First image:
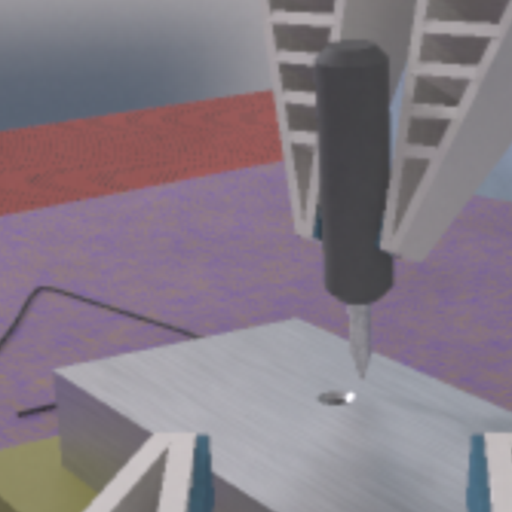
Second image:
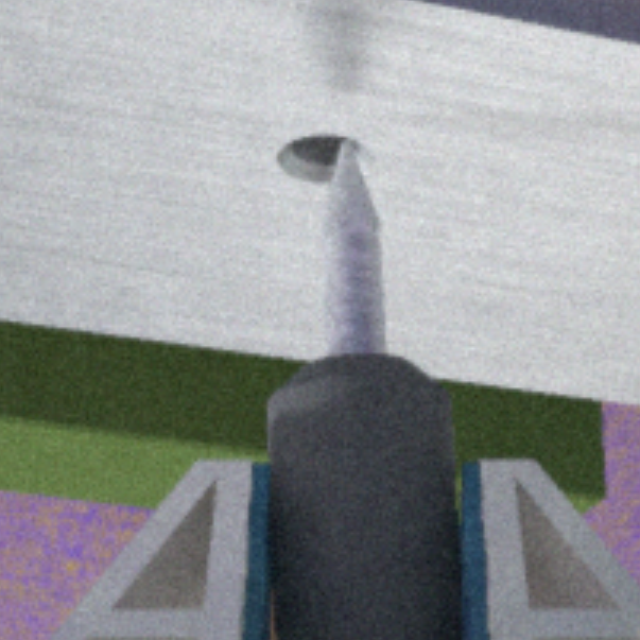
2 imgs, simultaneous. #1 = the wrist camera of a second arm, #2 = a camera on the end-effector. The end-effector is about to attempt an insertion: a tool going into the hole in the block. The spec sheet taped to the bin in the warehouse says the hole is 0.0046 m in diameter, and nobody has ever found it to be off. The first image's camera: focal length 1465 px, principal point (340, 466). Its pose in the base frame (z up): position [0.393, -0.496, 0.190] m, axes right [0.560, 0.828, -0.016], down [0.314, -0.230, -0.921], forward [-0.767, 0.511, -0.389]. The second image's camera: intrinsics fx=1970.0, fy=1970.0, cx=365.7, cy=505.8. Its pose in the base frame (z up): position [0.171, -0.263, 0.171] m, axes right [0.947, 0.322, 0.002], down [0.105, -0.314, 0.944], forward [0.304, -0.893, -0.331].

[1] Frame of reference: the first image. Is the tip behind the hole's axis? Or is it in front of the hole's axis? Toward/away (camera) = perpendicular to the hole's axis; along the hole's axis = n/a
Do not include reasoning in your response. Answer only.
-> Behind

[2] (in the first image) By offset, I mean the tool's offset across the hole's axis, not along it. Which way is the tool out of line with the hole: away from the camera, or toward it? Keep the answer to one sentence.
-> It is out of line away from the camera.

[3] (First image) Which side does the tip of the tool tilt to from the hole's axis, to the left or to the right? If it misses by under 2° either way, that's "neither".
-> neither

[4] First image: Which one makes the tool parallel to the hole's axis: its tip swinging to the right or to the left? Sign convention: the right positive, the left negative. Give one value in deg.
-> -1

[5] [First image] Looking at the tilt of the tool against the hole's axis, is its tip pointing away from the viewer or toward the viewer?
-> Away
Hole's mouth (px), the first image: (335, 398)
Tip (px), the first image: (362, 380)
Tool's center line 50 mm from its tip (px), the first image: (352, 78)
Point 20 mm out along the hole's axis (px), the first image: (333, 280)
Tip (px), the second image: (346, 141)
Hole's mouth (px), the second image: (325, 159)
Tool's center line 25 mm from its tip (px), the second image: (364, 532)
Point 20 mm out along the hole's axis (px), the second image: (323, 446)
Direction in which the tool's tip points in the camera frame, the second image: [-0.05, -0.97, 0.24]
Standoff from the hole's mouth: 1.8 mm
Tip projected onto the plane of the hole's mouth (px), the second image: (346, 116)
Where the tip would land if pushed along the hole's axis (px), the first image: (362, 390)

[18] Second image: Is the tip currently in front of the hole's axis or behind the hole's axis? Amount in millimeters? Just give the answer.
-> In front, 5.4 mm

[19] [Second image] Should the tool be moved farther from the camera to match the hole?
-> Yes
